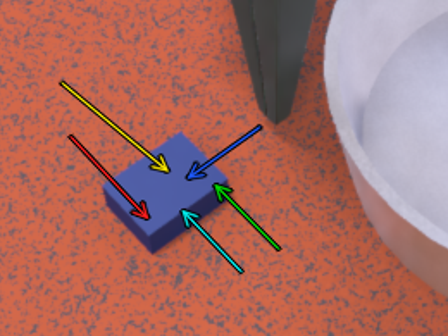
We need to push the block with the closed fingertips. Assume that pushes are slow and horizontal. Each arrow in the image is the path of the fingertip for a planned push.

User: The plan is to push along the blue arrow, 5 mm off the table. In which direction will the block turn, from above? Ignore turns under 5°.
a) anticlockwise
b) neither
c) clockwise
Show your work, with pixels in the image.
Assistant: The push goes from (259, 127) to (189, 177).
In the image, it goes mostly left.
The center of mass is at (166, 192).
The push's line passes through the center of mass.
Pushing left, through the center of mass, slides it with almost no turn.
Answer: b
